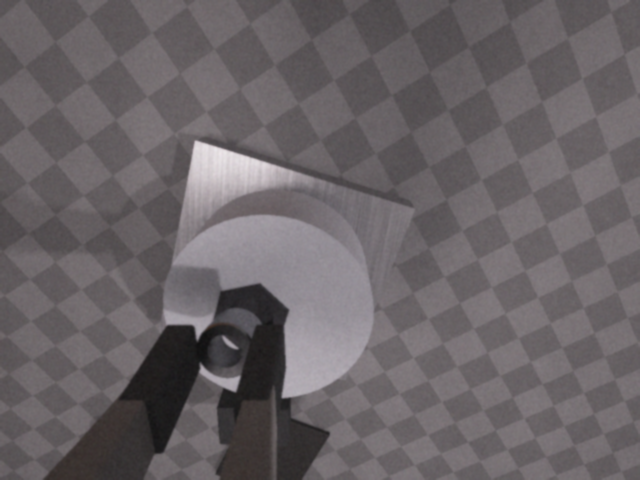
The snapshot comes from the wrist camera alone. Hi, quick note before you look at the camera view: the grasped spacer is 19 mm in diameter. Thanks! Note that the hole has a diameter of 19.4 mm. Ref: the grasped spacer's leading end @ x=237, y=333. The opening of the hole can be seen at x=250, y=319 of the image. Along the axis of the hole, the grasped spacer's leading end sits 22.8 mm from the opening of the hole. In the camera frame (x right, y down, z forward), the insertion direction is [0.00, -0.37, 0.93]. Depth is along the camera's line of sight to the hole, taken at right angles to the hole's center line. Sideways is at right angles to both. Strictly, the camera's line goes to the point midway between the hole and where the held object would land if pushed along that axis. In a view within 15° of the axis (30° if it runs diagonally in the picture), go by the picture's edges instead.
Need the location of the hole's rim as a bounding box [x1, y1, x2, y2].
[226, 298, 273, 339]
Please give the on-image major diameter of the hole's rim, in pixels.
48
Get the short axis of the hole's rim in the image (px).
40
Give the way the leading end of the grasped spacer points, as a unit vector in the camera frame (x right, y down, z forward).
[0.06, -0.17, 0.98]
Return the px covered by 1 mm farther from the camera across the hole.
2.1
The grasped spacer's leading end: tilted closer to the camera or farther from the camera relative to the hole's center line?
farther
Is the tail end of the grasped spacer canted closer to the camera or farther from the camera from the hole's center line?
closer
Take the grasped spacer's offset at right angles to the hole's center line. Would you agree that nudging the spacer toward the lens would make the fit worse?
Yes
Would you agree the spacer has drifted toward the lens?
Yes
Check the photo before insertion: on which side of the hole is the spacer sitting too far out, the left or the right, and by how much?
The left, 3 mm
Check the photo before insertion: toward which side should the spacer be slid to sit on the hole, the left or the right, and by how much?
The right, 3 mm
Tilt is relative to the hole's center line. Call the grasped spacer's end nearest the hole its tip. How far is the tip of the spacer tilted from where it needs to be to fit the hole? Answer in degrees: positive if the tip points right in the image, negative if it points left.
+7°
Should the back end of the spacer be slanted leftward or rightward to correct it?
It should be slanted rightward.
